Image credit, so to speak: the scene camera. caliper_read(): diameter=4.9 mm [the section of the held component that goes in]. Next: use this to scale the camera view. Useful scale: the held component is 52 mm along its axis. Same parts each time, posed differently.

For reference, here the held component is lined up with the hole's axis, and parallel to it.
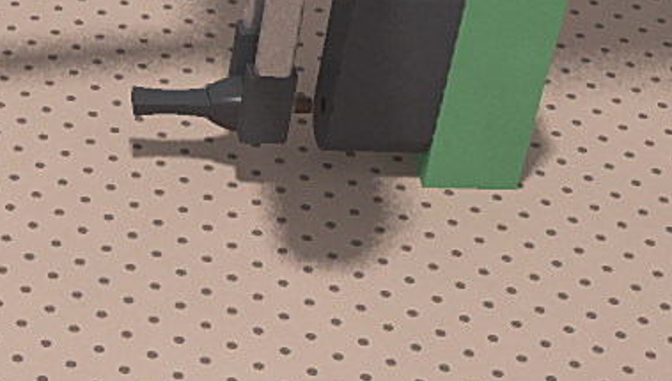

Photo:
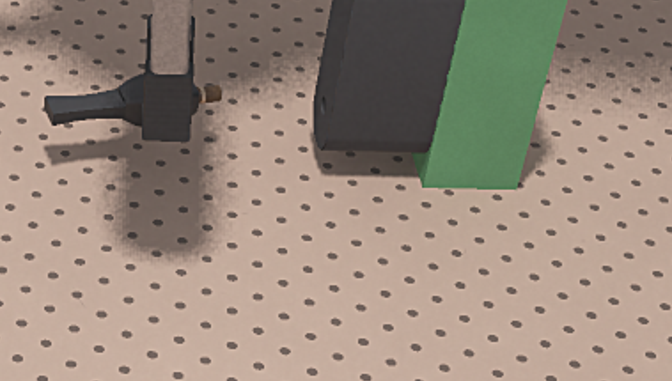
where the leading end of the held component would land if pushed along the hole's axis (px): (319, 95)
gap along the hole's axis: 29.9 mm

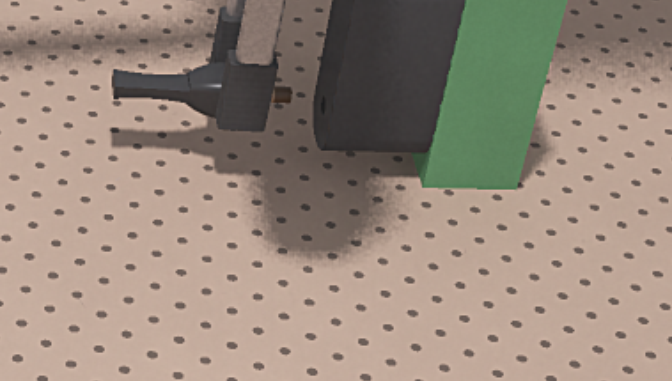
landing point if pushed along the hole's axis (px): (322, 95)
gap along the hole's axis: 9.6 mm

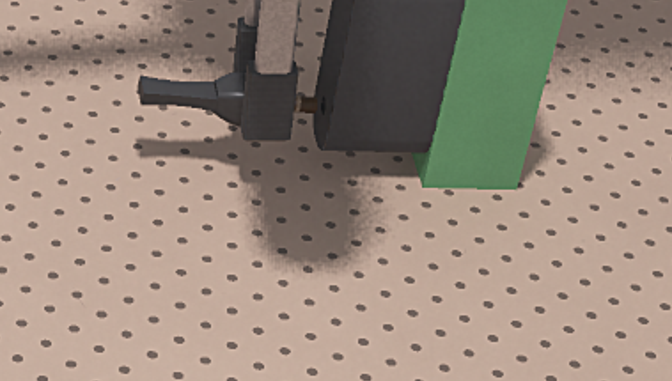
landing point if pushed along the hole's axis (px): (323, 105)
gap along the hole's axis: 2.4 mm

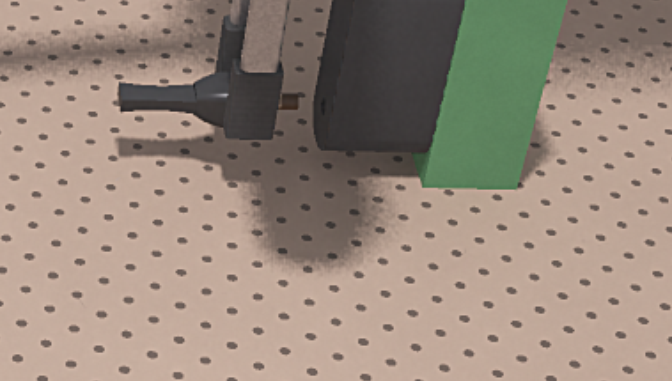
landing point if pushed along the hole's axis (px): (324, 102)
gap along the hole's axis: 7.9 mm

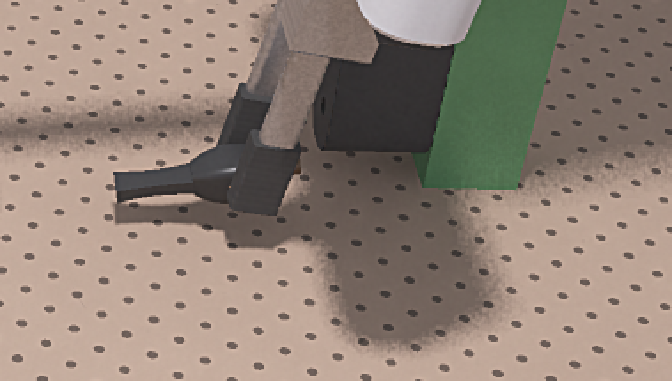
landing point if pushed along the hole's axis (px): (340, 166)
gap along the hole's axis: 11.5 mm

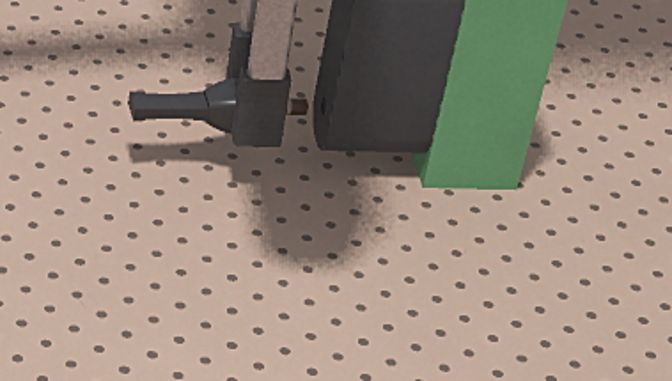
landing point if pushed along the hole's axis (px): (321, 106)
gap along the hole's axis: 4.7 mm

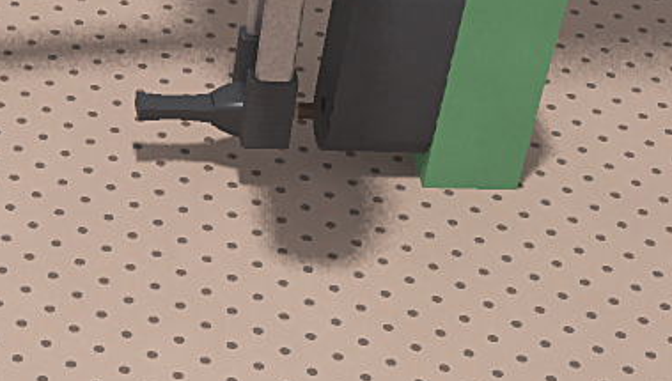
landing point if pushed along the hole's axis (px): (322, 111)
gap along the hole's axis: 2.7 mm
